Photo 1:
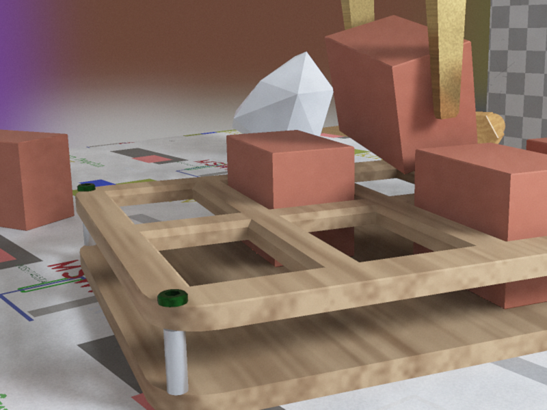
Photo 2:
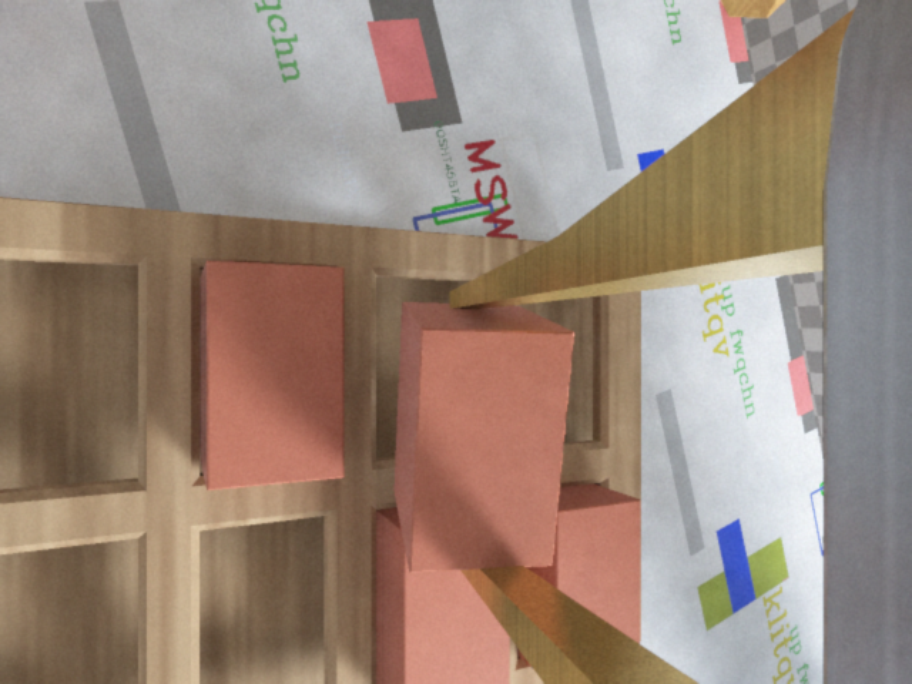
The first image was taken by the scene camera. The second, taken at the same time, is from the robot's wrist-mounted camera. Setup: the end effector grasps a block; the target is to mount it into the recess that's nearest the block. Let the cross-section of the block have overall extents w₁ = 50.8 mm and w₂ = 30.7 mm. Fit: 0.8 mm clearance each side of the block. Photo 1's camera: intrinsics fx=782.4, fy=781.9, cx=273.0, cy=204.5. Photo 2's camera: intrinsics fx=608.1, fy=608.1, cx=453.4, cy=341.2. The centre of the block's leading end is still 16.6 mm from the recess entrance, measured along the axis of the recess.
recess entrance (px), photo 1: (394, 178)
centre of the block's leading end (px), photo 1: (404, 139)
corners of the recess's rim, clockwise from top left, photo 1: (329, 170), (396, 164), (467, 186), (391, 194)
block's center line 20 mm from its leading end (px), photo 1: (399, 90)
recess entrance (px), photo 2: (431, 367)
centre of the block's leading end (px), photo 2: (455, 398)
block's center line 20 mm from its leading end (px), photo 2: (470, 422)
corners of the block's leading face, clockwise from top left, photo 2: (401, 301), (518, 305), (504, 487), (393, 489)
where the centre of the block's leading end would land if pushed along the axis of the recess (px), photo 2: (431, 394)
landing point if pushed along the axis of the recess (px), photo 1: (404, 181)
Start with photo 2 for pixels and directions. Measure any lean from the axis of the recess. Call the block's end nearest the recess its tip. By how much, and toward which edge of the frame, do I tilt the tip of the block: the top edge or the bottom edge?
13° toward the bottom edge
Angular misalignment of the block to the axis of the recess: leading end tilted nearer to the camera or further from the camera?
further
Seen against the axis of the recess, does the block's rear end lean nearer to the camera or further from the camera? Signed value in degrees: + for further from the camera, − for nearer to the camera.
-13
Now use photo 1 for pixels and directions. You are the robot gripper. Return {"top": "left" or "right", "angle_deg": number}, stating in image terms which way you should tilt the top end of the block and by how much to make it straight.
{"top": "right", "angle_deg": 7}
